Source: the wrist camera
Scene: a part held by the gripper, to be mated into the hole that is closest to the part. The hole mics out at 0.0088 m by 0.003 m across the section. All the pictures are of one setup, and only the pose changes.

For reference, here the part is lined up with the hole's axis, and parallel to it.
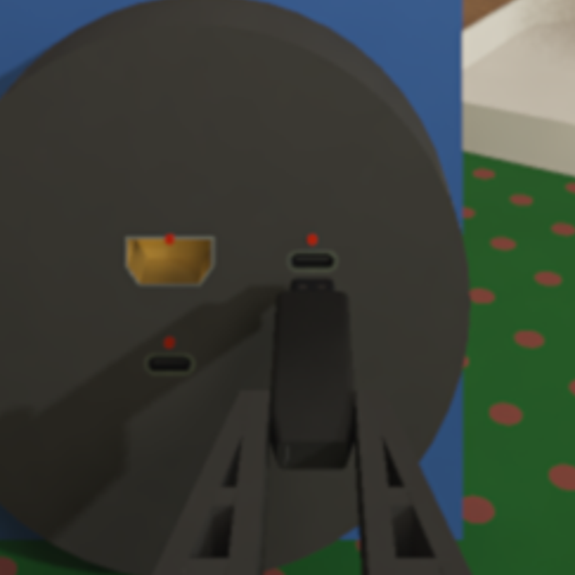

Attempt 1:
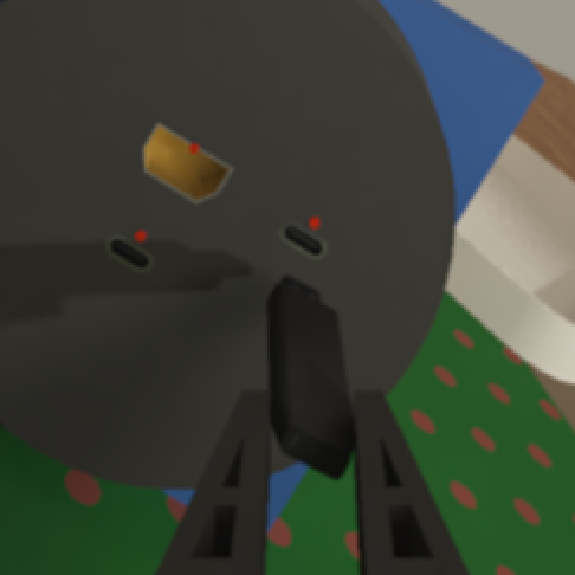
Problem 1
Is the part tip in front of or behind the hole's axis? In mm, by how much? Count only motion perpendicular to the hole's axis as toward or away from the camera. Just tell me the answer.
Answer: Behind, 3.9 mm

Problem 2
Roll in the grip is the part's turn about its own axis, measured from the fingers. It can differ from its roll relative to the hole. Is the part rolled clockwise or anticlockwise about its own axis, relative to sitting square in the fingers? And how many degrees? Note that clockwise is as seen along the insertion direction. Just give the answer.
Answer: Clockwise, 29.1°

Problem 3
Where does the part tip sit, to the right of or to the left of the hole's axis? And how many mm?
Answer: Left, 0.4 mm

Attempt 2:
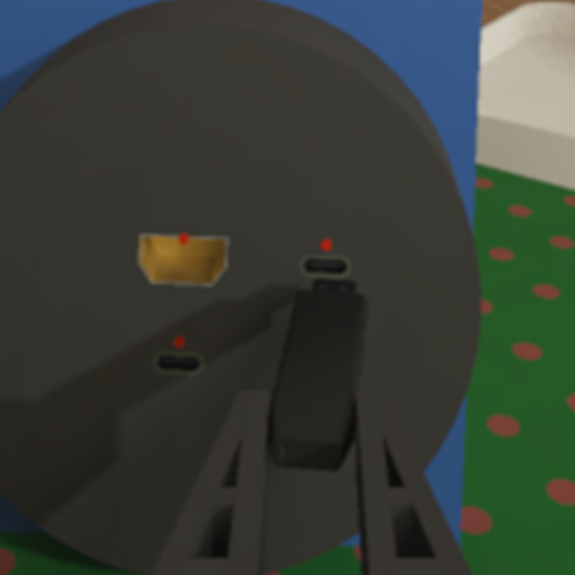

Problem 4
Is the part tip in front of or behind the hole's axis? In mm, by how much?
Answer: In front, 1.0 mm

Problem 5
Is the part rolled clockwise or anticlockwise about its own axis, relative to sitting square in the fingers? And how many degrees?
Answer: 0.0°

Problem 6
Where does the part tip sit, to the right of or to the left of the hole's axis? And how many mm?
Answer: Right, 1.7 mm

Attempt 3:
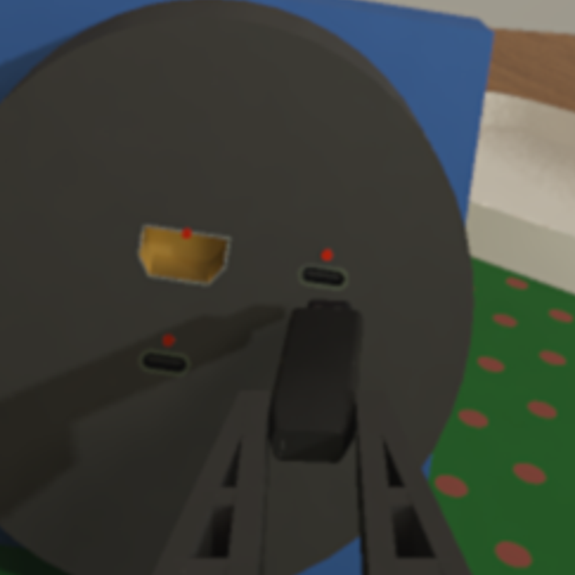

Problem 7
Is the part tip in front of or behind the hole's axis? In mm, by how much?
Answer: Behind, 1.3 mm

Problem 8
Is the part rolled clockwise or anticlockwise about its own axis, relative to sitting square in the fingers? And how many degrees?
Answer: Anticlockwise, 0.1°

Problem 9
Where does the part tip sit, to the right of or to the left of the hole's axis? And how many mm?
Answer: Right, 0.2 mm

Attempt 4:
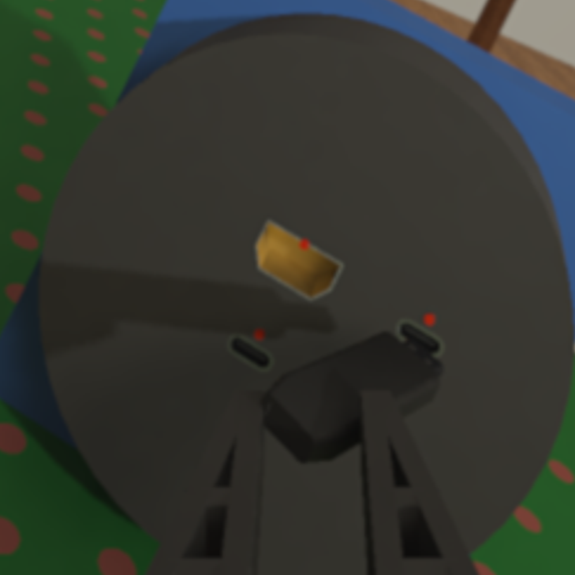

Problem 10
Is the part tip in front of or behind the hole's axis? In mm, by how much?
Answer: In front, 4.9 mm

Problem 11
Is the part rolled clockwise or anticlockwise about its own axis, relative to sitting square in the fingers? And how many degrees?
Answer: Clockwise, 30.7°

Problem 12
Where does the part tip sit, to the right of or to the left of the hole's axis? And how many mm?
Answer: Right, 1.4 mm
